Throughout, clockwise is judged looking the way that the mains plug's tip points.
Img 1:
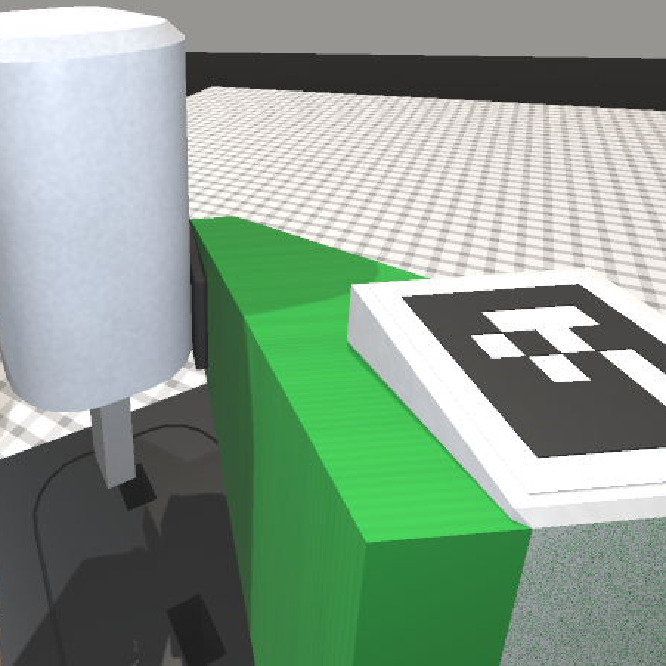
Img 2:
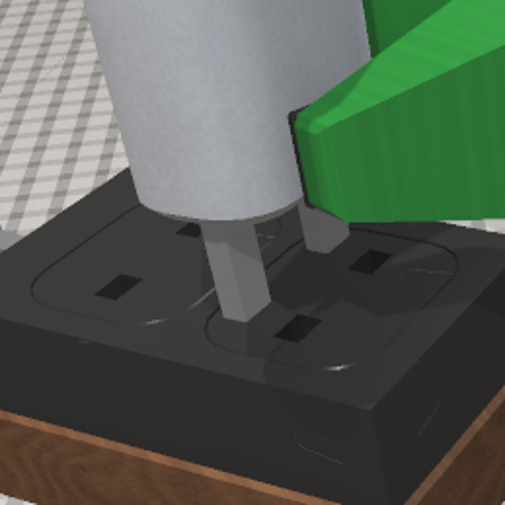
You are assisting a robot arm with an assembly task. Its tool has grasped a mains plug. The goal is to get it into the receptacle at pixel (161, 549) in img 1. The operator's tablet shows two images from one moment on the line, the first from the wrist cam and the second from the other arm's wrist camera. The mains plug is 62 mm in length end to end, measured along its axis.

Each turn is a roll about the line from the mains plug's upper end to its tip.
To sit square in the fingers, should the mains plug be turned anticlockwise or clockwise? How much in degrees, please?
20° clockwise
